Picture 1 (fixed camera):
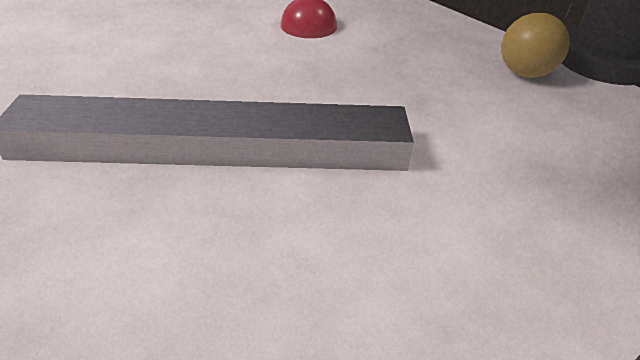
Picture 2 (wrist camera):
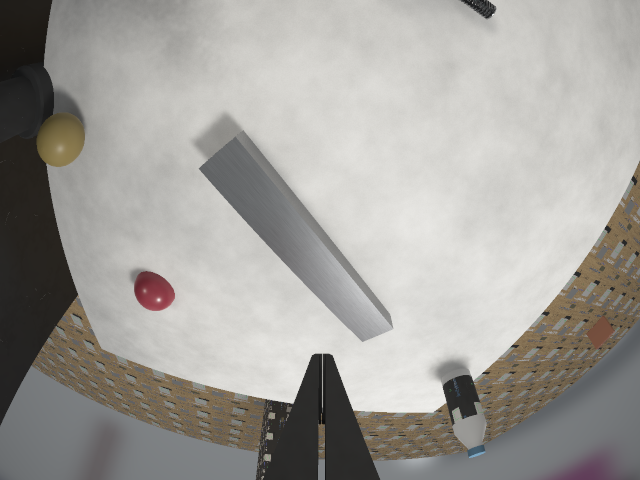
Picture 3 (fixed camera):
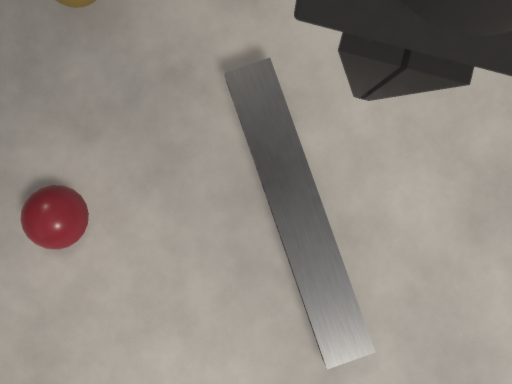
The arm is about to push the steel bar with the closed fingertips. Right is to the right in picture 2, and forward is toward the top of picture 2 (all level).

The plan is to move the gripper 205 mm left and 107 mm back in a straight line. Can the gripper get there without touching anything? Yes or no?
Yes
